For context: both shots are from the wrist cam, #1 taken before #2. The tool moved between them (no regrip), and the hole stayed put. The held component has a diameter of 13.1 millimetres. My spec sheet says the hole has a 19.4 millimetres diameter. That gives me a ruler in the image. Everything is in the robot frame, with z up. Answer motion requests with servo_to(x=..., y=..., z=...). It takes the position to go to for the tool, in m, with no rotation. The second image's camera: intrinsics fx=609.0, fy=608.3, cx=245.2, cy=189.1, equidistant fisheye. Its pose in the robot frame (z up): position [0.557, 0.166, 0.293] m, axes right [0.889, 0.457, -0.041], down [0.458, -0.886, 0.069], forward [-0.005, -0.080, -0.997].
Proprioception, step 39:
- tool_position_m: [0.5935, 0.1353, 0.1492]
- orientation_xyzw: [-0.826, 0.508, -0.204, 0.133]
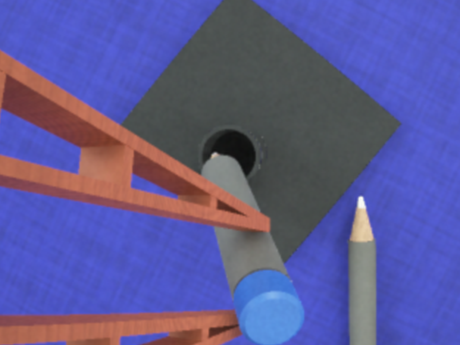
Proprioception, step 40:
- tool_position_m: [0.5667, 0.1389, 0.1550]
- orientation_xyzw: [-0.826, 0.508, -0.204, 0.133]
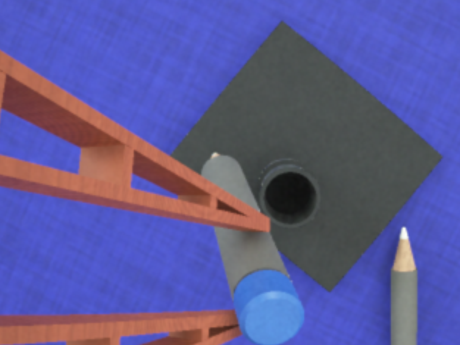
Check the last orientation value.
[-0.826, 0.508, -0.204, 0.133]

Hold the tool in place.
servo_to(x=0.5667, y=0.1389, z=0.1550)

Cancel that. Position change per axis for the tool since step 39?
[-0.0268, 0.0036, 0.0058]
